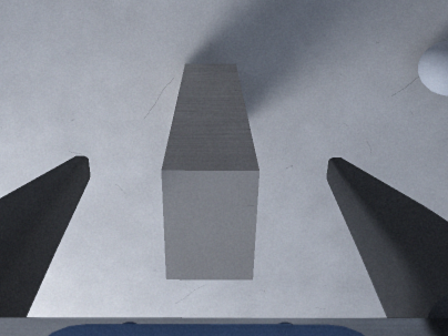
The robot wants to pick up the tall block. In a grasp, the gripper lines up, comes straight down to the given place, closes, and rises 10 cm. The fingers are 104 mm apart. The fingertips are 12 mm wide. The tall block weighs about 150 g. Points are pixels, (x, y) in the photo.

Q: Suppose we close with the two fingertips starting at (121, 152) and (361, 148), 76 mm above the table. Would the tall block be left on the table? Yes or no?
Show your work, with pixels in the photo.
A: Way in: clear.
The fingers overlap it by 40 mm from their tips.
Width at the pads: 36 mm
Once gripped, the pads press on it head-on.
Weight: about 150 g
Center of mass: (210, 143), 7 mm horizontally from the middle of where it's gripped
The pads can hold that.
Answer: No
